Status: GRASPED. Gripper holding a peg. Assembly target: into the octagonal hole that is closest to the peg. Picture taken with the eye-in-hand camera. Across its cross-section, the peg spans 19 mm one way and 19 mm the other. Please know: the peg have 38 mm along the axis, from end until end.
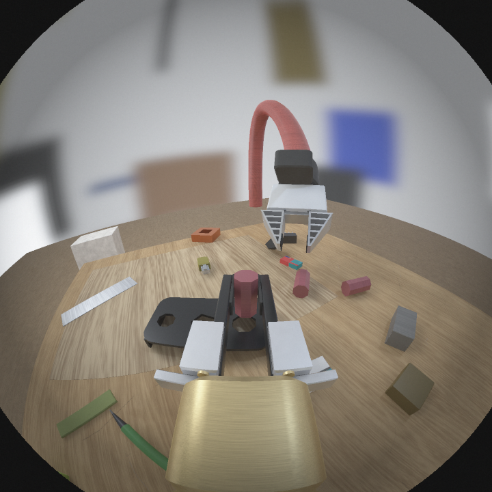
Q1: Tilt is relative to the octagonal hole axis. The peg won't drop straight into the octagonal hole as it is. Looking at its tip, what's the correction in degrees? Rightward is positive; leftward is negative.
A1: +3°
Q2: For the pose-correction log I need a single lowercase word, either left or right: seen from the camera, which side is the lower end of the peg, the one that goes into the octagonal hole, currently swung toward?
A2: left
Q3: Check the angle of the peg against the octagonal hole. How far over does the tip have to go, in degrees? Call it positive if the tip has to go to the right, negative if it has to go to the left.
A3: +3°
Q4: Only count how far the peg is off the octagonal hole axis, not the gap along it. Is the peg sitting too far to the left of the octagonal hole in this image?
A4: No
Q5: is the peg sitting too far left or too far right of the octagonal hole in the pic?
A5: too far right
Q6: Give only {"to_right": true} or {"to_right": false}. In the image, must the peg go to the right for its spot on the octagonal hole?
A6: {"to_right": false}
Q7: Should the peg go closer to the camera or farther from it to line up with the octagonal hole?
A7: Closer
